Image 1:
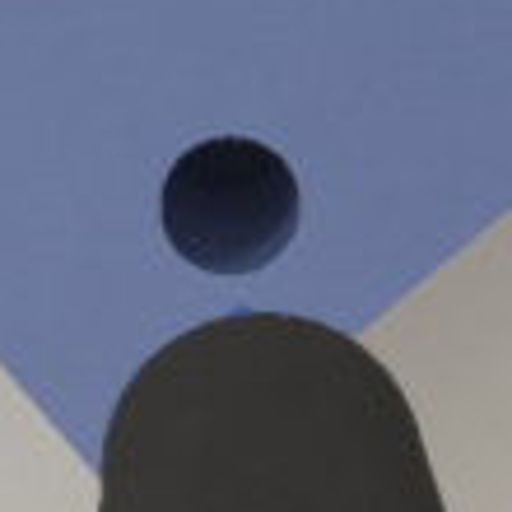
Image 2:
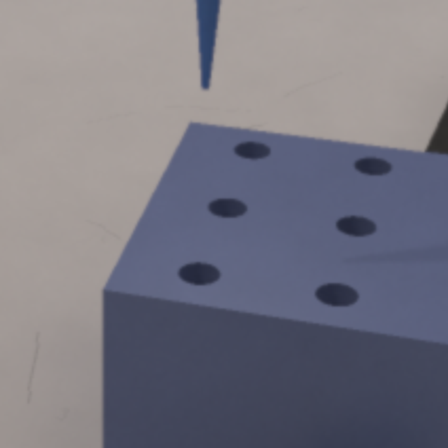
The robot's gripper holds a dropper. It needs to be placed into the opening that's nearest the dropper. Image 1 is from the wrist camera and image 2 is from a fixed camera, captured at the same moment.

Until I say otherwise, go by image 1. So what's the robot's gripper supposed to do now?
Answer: It's lined up and straight, so guide it straight in.
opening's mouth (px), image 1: (230, 206)
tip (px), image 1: (241, 319)
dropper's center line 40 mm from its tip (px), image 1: (263, 477)
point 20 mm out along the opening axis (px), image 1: (235, 256)
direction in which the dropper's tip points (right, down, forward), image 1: [0.00, -0.17, 0.98]
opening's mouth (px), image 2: (199, 273)
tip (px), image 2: (205, 88)
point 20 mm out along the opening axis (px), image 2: (201, 189)
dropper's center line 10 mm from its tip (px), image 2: (206, 42)
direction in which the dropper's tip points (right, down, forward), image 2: [0.00, 0.93, 0.38]
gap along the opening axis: 42.8 mm
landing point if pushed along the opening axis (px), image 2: (200, 273)
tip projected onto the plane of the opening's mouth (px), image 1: (229, 202)
